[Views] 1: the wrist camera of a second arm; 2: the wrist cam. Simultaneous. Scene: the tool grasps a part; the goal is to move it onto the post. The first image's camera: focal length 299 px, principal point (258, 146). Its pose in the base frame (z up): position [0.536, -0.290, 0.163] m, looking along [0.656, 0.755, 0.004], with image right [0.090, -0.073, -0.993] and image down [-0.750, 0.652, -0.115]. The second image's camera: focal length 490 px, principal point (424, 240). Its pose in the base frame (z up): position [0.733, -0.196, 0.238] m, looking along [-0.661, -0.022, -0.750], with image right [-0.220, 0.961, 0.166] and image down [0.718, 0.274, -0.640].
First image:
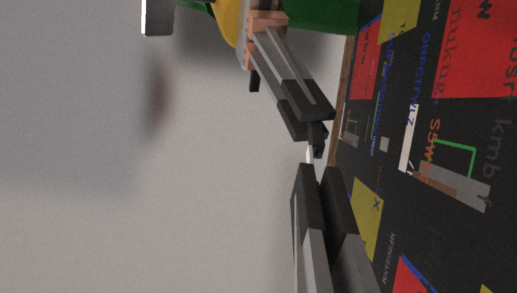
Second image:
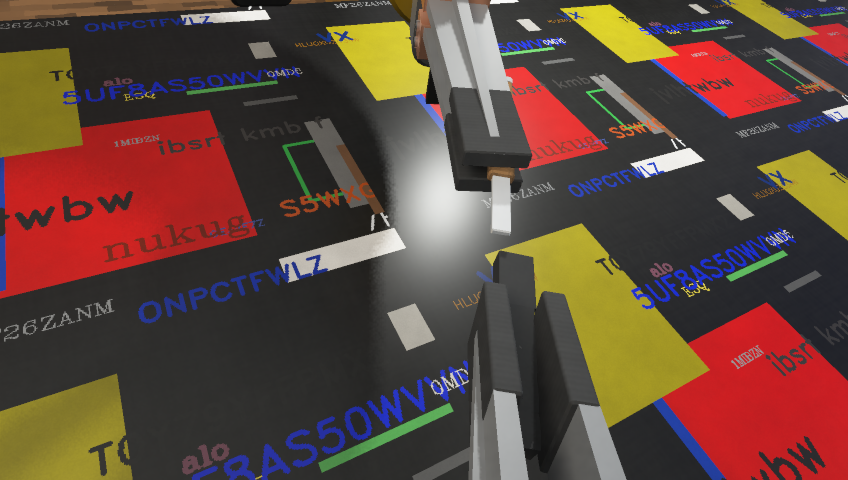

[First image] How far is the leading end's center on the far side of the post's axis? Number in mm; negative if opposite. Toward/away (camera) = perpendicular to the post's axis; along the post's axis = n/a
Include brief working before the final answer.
The first image: leading end at (317, 152), post at (309, 148)
The second image: leading end at (512, 259), post at (500, 233)
Let g be the gap along the axis, d the offset away from the first image's camera, and s the offset to the right in the first image
s ≈ 4.0 mm
In the first image it looks -1.9 mm out along the axis: 0.68 g - 0.73 d + 0.01 s = -1.9
In the second image it looks 7.7 mm out along the axis: 0.73 g + 0.36 d + 0.58 s = 7.7
Solving: g = 4.2 mm, d = 6.5 mm
Final answer: +6.5
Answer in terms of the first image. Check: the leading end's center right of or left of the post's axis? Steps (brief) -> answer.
Leading end at (317, 152), post at (309, 148)
Gap along the axis ≈ 4.1 mm
Pushed straight on, it lands at (317, 157)
Its miss has a component of 8.0 px right
Scale that way ≈ 2.02 px/mm
Offset = 8.0 / 2.02 = 4.0 mm
Final answer: Right
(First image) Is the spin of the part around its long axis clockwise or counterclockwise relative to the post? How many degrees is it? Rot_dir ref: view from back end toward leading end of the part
Clockwise, 3 degrees
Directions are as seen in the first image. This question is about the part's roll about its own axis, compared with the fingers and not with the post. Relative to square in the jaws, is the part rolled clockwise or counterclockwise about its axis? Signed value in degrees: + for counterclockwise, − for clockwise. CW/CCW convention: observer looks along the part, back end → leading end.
-3
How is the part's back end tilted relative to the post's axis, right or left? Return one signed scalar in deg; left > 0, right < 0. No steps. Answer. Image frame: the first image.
0
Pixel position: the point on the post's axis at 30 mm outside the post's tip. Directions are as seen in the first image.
(306, 113)
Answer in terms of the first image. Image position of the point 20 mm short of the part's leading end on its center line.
(314, 127)
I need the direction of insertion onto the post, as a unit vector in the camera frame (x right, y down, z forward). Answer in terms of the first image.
[-0.07, 0.67, -0.74]
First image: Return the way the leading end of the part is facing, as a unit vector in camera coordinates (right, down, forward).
[-0.07, 0.67, -0.74]
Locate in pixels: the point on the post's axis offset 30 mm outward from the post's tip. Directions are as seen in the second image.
(500, 323)
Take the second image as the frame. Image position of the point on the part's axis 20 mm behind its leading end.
(514, 318)
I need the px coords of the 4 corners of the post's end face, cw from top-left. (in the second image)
(491, 229), (511, 232), (509, 236), (490, 233)
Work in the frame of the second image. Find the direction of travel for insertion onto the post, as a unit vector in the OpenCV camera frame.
[0.11, -0.74, 0.67]
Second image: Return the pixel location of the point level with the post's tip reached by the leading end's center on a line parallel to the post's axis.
(512, 249)
